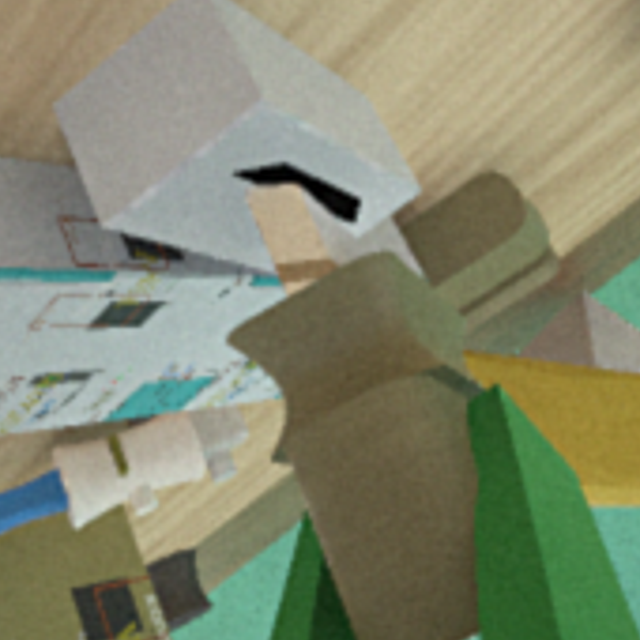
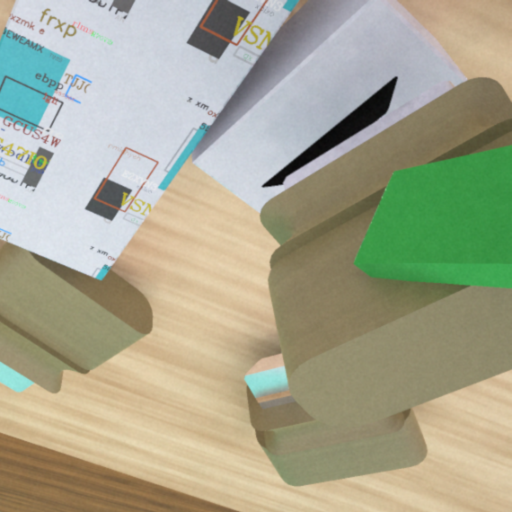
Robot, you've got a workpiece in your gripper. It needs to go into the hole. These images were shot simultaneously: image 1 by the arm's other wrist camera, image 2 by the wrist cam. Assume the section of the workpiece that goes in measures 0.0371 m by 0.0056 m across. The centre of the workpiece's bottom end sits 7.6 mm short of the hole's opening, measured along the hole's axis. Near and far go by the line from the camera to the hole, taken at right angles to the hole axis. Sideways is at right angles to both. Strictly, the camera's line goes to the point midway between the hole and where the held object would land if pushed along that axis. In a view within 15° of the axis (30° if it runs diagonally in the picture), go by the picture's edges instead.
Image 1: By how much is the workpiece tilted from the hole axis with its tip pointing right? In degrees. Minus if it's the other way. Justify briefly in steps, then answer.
Tip at x=312, y=221
50 mm back along its center line: x=457, y=542
If it were straight, that would be at x=475, y=534
The difference has a component of 19.6 px left
At about 7.93 px/mm, that's 19.6 / 7.93 = 2.5 mm
Its back end leans asin(2.5 / 50) = 3° that way, so its tip points right
Final answer: 3
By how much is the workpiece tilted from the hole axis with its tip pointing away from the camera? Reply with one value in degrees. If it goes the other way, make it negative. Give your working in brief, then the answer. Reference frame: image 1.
If it were straight, the workpiece would be seen about 64° from end-on
It's seen about 63° from end-on
Its back end leans 64 - 63 = 1° closer to the camera, so its tip points farther from the camera
Final answer: 1
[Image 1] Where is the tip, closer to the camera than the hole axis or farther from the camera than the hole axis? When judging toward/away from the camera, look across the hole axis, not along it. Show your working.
Image 1: tip at x=312, y=221, hole at x=313, y=192
Image 2: tip at x=365, y=140, hole at x=332, y=142
Let g be the gap along the axis, d the offset away from image 1's camera, and s the offset to the right in image 1
s ≈ -2.1 mm
In image 1 it looks 3.8 mm out along the axis: 0.89 g + 0.46 d = 3.8
In image 2 it looks 6.2 mm across the axis (right is positive): -1.0 d + 0.04 s = 6.2
Solving: g = 7.5 mm, d = -6.3 mm
Final answer: closer
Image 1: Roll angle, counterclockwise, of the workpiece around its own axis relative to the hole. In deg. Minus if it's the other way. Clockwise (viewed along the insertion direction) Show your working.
Across its tip, its midline runs from x=297, y=229 to x=328, y=212
Matched to the hole, that would run from x=299, y=230 to x=326, y=211
So it's rolled about 10° clockwise
Final answer: -10
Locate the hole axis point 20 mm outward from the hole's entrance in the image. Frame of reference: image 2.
x=351, y=192
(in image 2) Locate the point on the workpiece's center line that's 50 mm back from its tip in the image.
x=444, y=291
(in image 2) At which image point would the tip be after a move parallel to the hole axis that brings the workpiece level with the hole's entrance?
x=357, y=123
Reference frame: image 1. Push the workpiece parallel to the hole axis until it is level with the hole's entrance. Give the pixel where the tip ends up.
x=292, y=181
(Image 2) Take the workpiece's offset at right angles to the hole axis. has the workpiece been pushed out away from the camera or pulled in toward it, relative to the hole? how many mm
pulled in toward the camera, 2.1 mm
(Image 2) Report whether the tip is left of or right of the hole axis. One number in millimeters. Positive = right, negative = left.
6.3
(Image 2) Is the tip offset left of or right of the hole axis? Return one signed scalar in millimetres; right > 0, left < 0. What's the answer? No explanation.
6.3
